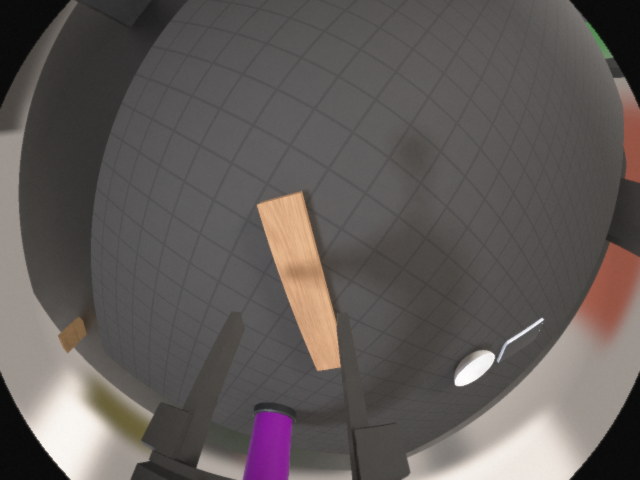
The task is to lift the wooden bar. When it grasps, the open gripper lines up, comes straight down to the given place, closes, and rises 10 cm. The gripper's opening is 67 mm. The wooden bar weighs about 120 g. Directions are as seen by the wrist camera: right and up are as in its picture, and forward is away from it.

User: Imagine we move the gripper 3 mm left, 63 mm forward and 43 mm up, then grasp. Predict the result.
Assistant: The fingers miss it, and close on air.

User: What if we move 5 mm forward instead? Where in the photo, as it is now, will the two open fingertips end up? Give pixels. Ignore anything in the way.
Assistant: (245, 317) and (336, 318)

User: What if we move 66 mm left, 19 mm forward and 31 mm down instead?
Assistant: (188, 335) and (254, 343)

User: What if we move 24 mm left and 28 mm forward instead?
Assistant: (228, 306) and (305, 308)

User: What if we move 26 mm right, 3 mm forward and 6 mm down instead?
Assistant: (278, 328) and (371, 325)
